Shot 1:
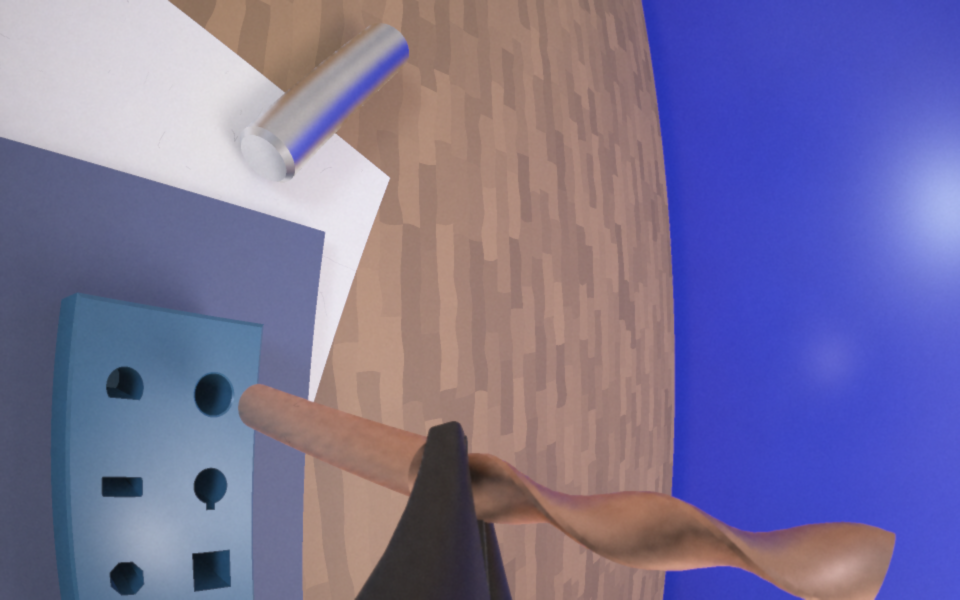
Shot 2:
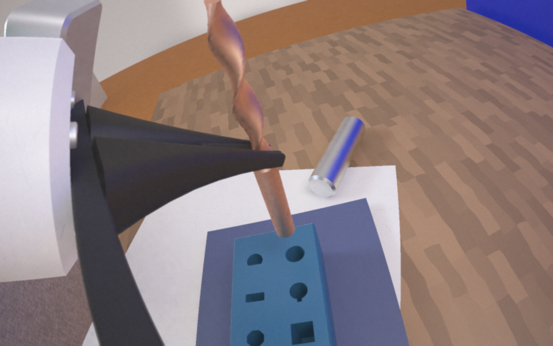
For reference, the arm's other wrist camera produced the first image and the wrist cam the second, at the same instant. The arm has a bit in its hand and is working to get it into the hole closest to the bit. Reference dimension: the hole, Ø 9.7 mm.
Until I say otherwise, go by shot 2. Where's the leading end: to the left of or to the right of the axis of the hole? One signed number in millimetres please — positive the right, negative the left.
0.3
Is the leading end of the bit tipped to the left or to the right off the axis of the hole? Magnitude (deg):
2.6 deg left
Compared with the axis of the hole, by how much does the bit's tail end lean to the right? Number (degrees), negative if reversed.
2.6
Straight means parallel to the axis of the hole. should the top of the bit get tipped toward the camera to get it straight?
no
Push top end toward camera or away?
away
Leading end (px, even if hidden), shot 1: (255, 405)
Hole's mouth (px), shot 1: (214, 394)
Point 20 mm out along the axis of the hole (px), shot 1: (253, 405)
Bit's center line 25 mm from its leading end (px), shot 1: (334, 437)
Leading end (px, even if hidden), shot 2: (285, 230)
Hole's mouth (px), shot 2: (294, 253)
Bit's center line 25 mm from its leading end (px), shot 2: (275, 198)
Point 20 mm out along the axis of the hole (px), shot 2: (285, 231)
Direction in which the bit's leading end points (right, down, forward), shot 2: [0.19, 0.66, 0.73]
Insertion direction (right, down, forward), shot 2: [0.27, 0.71, 0.65]
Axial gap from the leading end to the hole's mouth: 20.4 mm
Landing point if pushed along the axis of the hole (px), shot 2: (295, 253)
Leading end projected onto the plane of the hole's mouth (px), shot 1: (215, 394)
